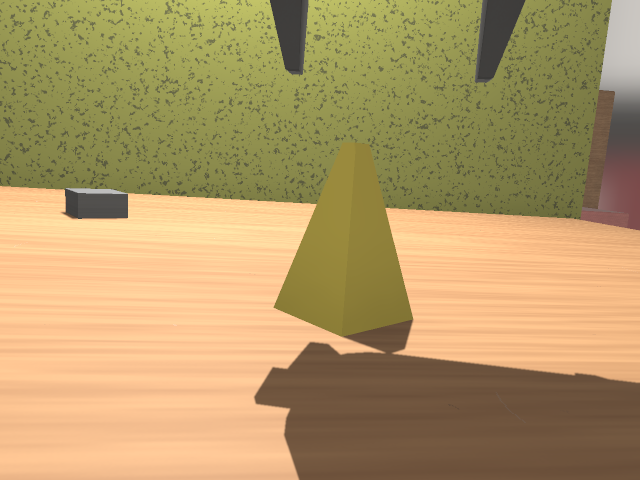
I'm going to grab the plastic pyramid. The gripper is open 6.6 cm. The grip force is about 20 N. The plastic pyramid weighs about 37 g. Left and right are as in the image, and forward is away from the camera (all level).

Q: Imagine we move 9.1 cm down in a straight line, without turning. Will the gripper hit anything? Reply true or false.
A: true
